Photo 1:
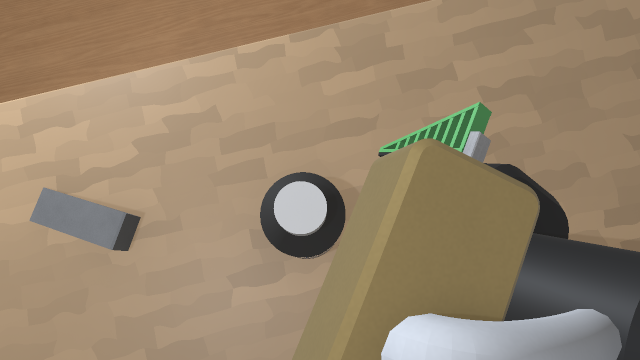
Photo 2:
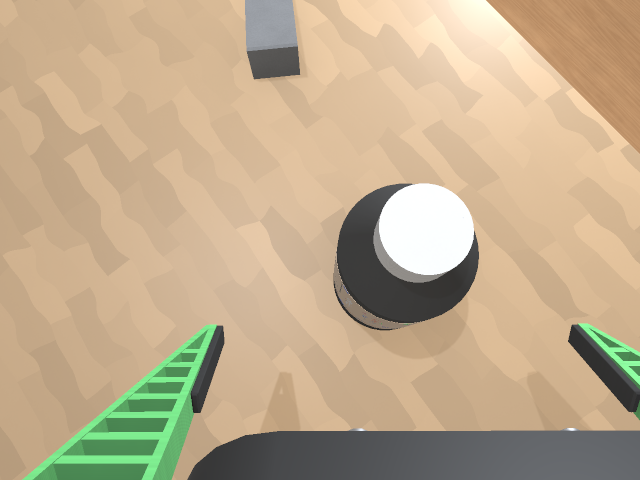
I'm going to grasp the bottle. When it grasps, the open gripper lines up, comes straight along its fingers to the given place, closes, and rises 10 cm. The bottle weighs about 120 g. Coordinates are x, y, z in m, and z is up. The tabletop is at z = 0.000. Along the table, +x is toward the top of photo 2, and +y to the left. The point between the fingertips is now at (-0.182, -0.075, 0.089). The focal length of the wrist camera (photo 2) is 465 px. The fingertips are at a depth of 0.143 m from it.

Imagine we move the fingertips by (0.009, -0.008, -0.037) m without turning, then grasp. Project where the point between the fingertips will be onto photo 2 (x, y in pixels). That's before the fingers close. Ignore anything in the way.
(400, 312)

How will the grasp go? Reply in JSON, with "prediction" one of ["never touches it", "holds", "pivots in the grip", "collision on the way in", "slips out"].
{"prediction": "slips out"}

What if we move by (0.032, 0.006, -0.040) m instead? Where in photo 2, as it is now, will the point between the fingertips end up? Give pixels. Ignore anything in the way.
(363, 256)

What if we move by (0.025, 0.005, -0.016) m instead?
(373, 263)

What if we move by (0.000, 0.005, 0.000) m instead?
(379, 332)

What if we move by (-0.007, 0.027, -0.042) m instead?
(311, 354)
